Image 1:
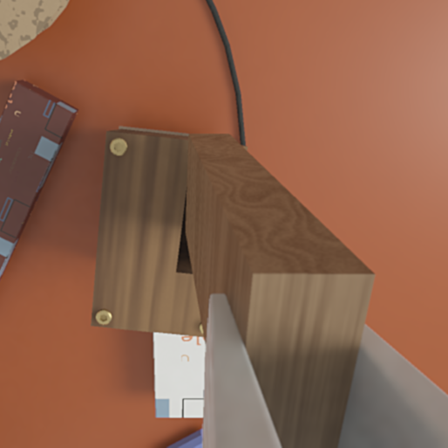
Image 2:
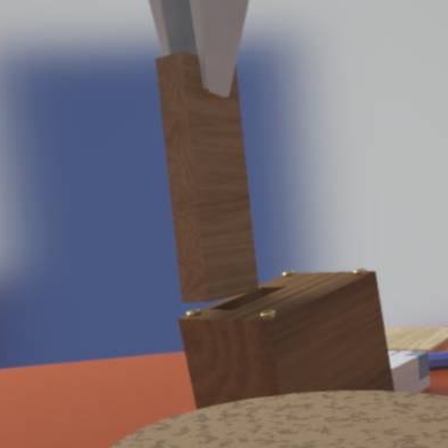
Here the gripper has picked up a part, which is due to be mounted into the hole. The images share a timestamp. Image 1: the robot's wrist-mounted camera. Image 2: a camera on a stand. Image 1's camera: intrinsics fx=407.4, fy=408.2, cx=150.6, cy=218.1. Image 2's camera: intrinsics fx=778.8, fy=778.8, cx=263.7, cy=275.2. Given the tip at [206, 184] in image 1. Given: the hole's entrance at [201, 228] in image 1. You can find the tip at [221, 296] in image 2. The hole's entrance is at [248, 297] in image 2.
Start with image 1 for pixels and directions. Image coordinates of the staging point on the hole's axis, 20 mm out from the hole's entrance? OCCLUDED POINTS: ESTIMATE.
[207, 242]

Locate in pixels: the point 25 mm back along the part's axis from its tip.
[214, 205]

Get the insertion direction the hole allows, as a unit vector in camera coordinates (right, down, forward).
[0.01, -0.23, 0.97]

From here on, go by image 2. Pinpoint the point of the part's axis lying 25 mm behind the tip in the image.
[216, 242]

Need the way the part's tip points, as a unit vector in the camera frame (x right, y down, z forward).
[0.10, 0.99, 0.07]

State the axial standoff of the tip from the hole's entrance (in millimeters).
6.2

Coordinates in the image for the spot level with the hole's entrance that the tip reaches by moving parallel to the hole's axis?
[224, 309]

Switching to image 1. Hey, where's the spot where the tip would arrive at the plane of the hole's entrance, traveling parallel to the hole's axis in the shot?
[204, 182]

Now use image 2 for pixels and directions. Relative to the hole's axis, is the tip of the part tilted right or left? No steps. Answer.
left

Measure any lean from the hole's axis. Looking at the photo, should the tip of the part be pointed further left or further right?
It should be pointed further right.

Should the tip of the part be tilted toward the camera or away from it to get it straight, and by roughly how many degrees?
Away from the camera, 6°

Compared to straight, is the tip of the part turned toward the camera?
Yes

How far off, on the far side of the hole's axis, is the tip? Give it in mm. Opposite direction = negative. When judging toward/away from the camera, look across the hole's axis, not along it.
-14.8

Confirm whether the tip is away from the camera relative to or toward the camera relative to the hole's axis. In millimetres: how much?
14.8 mm toward

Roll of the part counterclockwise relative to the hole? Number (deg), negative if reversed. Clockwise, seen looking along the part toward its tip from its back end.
6
